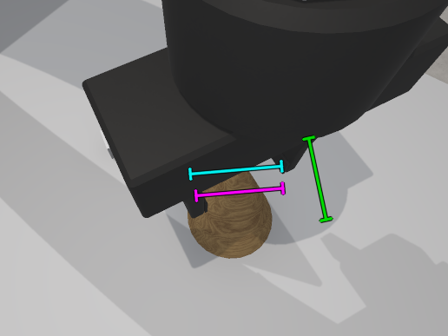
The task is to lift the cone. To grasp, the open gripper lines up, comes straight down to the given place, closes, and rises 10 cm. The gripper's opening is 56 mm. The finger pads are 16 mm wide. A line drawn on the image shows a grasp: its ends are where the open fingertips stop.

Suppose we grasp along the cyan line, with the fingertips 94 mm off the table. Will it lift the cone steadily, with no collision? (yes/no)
yes
